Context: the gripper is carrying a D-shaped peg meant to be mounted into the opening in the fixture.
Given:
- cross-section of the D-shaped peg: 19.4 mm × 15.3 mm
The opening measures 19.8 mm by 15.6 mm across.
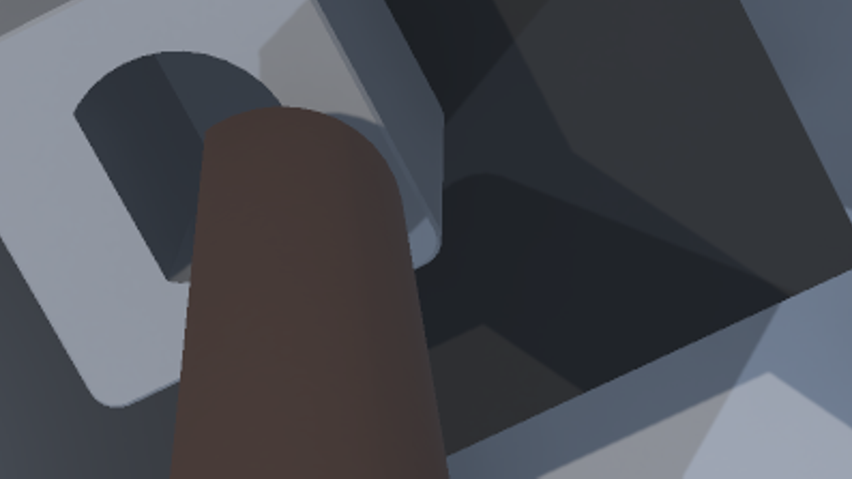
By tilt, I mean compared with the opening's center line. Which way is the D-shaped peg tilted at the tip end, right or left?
Left
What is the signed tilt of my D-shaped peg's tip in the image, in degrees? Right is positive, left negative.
-6°
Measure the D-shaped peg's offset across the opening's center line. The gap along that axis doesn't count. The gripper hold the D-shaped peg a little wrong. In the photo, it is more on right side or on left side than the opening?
Right side
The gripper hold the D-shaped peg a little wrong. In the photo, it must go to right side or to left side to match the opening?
Left side
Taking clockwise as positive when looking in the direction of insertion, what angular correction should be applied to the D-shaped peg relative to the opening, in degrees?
-26°
